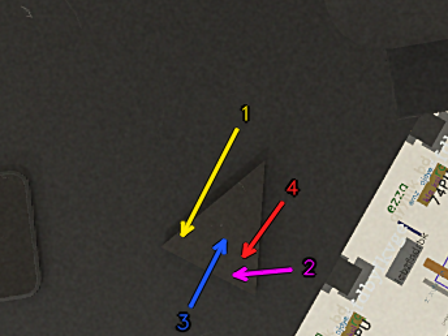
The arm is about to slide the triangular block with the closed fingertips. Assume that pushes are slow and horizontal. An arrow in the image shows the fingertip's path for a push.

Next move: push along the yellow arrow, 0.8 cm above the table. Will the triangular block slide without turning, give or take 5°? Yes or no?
No
